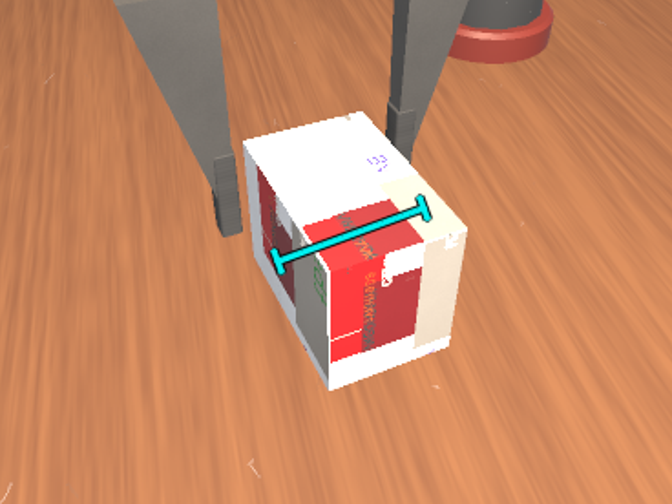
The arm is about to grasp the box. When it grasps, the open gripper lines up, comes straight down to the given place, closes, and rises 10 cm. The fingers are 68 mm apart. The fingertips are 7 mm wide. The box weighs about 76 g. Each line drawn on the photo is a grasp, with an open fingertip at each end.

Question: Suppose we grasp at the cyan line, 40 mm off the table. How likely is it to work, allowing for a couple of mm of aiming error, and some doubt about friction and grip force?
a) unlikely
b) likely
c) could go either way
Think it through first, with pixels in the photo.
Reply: Open fingertips: (277, 261) and (423, 208)
Way in: clear.
The fingers overlap it by 25 mm from their tips.
Width at the pads: 54 mm
Once gripped, the pads press on it head-on.
Weight: about 76 g
Center of mass: (346, 244), 4 mm horizontally from the middle of where it's gripped
The pads can hold that.
Answer: b
